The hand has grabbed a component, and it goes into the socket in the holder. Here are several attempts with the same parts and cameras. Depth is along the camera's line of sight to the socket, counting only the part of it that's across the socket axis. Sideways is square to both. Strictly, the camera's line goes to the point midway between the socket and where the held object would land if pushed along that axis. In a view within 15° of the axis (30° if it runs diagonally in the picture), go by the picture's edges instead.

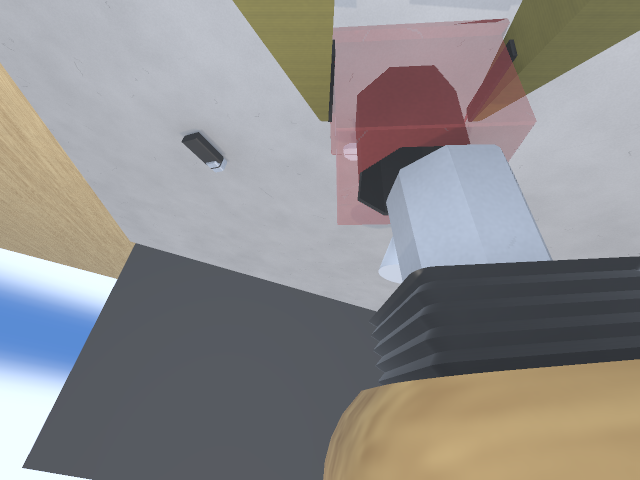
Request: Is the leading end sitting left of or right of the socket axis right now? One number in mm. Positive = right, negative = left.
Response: 6.2
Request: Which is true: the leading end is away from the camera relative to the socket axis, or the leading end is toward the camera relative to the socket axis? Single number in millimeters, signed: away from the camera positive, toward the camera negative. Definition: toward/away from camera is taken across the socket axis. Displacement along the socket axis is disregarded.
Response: -2.7
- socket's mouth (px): (414, 186)
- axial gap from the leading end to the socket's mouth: 2.8 mm

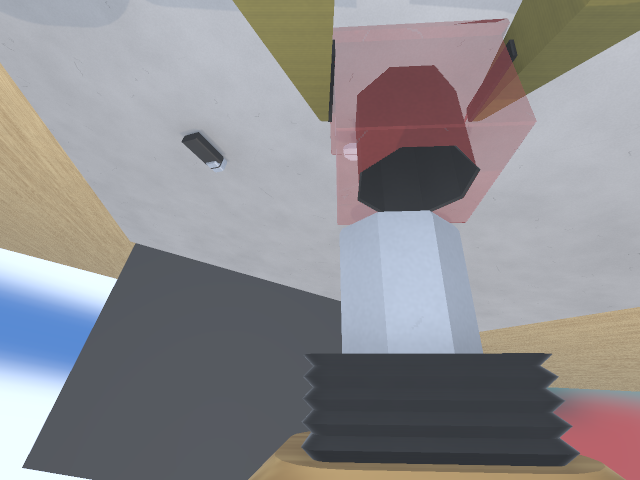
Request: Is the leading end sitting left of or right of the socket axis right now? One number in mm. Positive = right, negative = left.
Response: -5.5
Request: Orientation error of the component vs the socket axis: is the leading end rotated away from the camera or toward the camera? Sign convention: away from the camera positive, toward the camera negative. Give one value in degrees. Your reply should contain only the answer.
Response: -3
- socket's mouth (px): (414, 186)
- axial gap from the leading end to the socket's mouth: 12.5 mm
